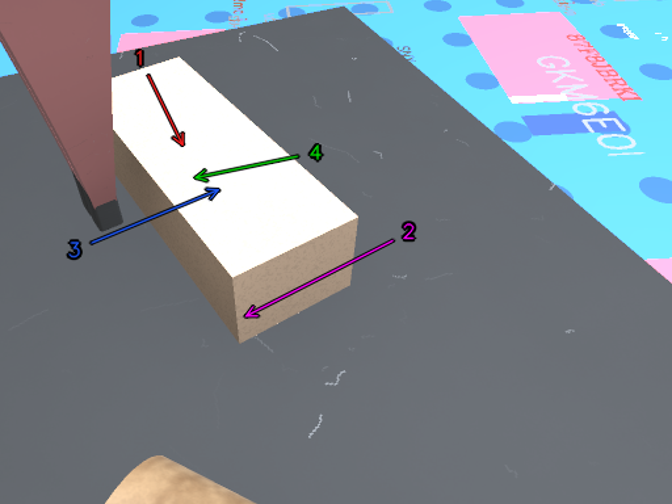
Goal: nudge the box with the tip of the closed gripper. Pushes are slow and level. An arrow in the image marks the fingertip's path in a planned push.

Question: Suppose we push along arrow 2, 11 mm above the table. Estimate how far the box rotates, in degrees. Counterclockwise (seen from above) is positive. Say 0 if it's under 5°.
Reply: -31

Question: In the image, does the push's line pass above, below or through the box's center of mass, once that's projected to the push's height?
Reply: Below it

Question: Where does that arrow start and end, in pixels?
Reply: From (392, 240) to (246, 316)
